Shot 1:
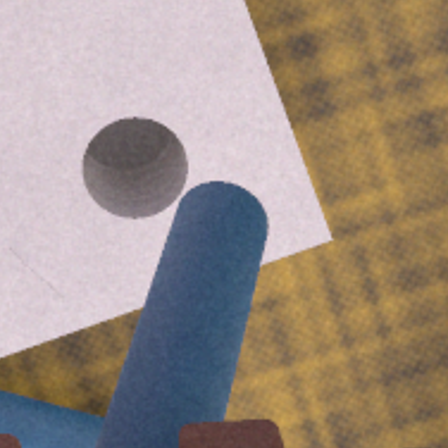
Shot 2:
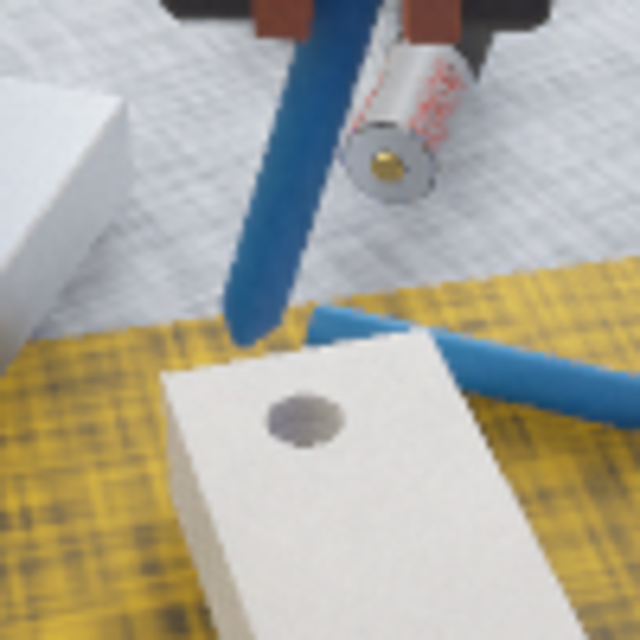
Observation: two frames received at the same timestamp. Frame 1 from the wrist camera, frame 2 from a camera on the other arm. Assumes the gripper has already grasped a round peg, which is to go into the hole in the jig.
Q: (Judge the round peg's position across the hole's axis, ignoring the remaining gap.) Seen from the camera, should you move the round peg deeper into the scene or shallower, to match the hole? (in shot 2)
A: Deeper

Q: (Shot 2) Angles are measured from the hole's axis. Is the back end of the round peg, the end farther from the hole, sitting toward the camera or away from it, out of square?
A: Away from it

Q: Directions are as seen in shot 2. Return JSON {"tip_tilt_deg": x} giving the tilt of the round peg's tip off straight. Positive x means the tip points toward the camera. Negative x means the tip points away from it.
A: {"tip_tilt_deg": 10}

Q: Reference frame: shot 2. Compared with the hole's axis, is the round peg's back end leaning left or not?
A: no
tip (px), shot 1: (230,193)
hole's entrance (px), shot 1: (135,168)
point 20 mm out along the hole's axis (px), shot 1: (154,252)
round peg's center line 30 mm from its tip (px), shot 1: (160,433)
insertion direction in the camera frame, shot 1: [0.02, -0.18, 0.98]
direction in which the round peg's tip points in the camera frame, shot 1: [0.29, -0.36, 0.89]
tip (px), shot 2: (241,344)
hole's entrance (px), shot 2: (305,420)
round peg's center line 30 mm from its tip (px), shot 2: (316,97)
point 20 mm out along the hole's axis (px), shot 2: (302,280)
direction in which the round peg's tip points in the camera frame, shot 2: [-0.31, 0.80, 0.51]
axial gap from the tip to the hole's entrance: 12.2 mm
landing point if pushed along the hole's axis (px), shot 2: (245,428)
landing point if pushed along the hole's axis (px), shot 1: (211,147)

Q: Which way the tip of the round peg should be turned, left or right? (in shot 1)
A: It should be turned to the left.
